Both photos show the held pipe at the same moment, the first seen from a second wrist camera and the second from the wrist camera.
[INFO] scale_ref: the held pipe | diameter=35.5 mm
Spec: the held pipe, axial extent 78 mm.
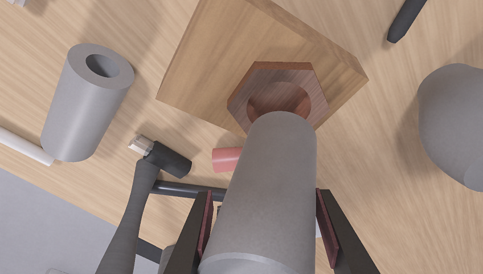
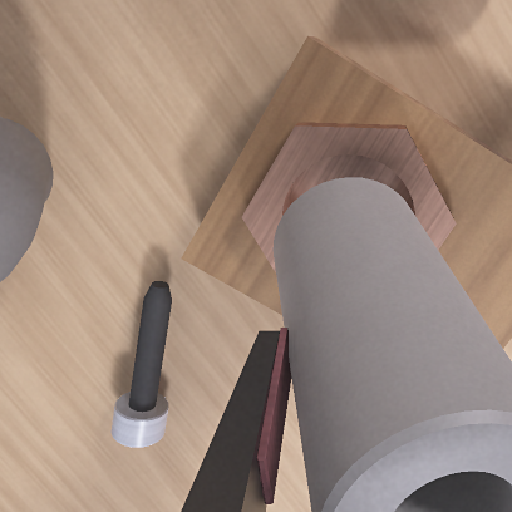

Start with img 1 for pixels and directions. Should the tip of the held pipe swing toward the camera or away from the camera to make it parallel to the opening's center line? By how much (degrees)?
Toward, 12°
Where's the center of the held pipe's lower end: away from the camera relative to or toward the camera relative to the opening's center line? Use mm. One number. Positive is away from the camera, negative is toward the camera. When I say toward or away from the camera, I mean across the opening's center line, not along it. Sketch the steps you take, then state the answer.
Img 1: tip at [281, 141], opening at [278, 109]
Img 2: tip at [347, 245], opening at [348, 220]
Let g be the gap along the axis, d the offset away from img 1's camera, and s the offset to the right in img 1
s ≈ -0.7 mm
In img 1 it looks 16.4 mm out along the axis: 0.64 g + 0.77 d = 16.4
In img 2 it looks 6.1 mm out along the axis: 0.28 g - 0.91 d + 0.29 s = 6.1
Solving: g = 24.8 mm, d = 0.7 mm
Final answer: 0.7
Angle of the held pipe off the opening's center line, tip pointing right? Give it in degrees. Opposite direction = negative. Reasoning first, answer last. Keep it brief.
Tip at [281, 141]
50 mm back along its center line: [267, 217]
If it were straight, that would be at [293, 232]
The difference has a component of 23.8 px left
At about 2.63 px/mm, that's 23.8 / 2.63 = 9.0 mm
Its back end leans asin(9.0 / 50) = 10° that way, so its tip points right
Final answer: 10
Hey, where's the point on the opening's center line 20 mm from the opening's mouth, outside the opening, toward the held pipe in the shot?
[281, 133]
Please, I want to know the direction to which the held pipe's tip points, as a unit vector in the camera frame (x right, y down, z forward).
[0.21, -0.56, 0.80]
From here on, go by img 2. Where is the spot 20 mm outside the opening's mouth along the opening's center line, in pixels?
[345, 242]
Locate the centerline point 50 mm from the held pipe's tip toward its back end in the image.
[399, 382]
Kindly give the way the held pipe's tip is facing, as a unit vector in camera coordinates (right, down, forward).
[-0.20, -0.40, 0.89]
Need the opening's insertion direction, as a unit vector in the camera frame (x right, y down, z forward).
[0.01, -0.26, 0.97]
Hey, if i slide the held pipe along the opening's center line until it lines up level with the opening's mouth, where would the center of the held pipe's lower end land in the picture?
[350, 217]
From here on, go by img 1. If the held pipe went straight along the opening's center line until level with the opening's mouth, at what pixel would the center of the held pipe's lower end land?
[277, 110]
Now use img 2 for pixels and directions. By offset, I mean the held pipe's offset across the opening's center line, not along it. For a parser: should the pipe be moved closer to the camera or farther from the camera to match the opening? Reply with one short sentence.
It should be moved farther from the camera.
